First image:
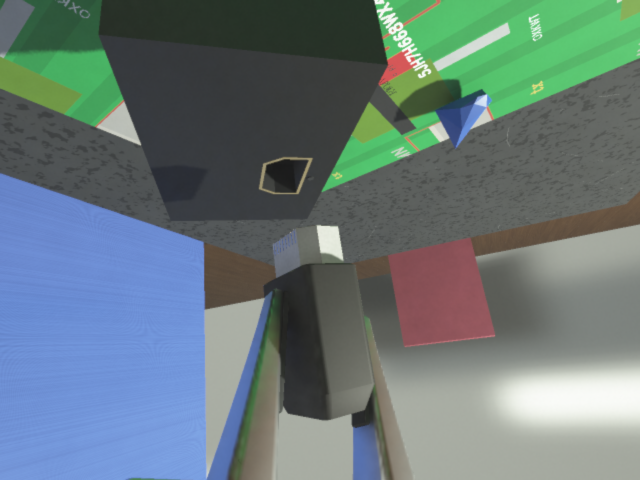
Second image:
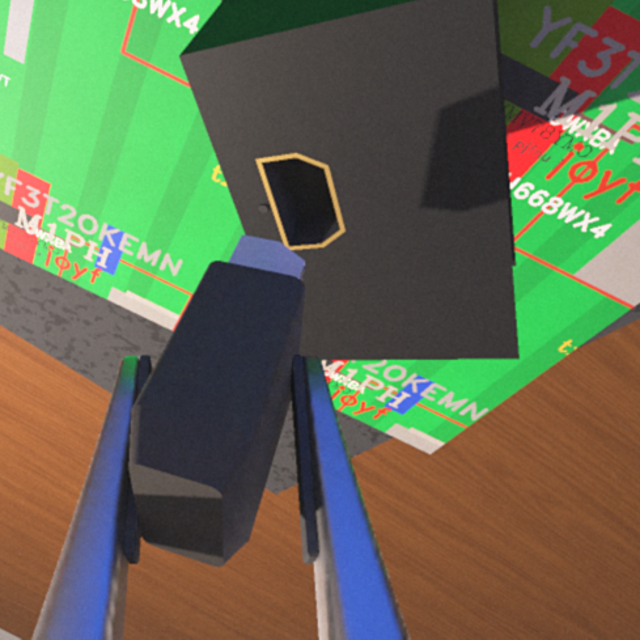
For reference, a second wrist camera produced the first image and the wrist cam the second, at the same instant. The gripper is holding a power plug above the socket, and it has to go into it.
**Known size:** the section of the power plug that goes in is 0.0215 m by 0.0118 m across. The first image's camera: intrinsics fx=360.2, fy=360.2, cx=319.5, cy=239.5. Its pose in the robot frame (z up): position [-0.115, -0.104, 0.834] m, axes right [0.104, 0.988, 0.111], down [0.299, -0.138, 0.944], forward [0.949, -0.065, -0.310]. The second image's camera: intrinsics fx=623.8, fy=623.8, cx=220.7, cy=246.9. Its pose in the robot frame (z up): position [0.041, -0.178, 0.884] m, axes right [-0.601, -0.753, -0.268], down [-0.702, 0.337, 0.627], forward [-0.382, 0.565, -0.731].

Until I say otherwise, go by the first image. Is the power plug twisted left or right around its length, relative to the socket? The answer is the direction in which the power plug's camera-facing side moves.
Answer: right
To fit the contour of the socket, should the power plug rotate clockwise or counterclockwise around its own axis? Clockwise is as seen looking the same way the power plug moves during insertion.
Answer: counterclockwise
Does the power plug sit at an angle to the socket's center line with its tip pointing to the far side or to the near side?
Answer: near side
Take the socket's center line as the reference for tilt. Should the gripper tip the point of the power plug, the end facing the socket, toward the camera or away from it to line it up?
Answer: Away from it
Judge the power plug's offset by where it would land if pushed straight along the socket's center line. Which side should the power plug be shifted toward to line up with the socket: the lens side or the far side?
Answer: the far side
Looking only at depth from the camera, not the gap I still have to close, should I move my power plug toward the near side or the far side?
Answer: Toward the far side.
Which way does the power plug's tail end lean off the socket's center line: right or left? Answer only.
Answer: right
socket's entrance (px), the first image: (283, 177)
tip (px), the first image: (301, 236)
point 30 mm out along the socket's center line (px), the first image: (291, 268)
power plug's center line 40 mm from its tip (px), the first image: (320, 379)
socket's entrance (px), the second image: (303, 203)
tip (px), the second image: (271, 284)
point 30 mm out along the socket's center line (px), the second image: (273, 302)
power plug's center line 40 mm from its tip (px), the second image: (198, 467)
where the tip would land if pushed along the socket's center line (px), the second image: (292, 217)
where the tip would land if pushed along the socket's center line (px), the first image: (294, 172)
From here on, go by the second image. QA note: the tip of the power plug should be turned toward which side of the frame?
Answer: Left
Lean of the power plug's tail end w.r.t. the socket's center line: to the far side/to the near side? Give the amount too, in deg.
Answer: near side, 0.8°
